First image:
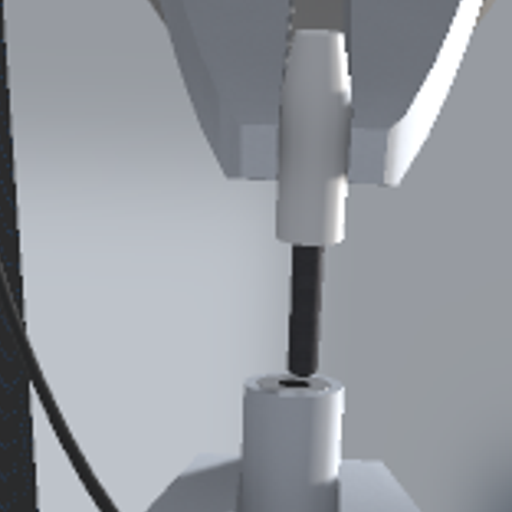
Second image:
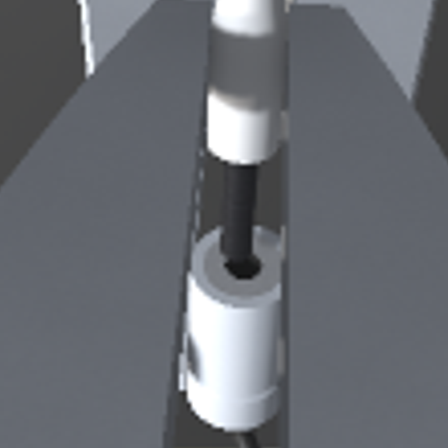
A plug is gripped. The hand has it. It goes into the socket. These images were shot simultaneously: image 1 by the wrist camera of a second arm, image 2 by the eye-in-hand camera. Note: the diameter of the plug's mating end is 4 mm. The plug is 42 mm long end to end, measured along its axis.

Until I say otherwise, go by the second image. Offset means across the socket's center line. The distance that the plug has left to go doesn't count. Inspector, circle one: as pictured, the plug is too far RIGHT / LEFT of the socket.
Left

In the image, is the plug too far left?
Yes

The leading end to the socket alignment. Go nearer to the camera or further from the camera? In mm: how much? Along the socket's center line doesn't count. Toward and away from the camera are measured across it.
1 mm nearer

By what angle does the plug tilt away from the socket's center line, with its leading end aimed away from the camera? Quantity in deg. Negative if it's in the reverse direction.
-7

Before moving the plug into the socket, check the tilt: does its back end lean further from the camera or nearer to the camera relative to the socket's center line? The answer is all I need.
Further
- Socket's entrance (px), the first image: [293, 383]
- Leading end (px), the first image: [302, 373]
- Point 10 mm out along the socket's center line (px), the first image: [297, 308]
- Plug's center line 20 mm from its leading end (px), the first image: [309, 220]
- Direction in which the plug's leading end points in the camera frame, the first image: [-0.02, 0.87, 0.49]
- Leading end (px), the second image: [236, 253]
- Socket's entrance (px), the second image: [243, 265]
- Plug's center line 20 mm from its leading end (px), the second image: [244, 126]
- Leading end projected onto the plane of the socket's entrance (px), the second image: [235, 261]
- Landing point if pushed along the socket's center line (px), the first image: [301, 385]

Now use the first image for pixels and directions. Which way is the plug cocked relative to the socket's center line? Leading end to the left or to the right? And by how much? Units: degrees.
0 degrees
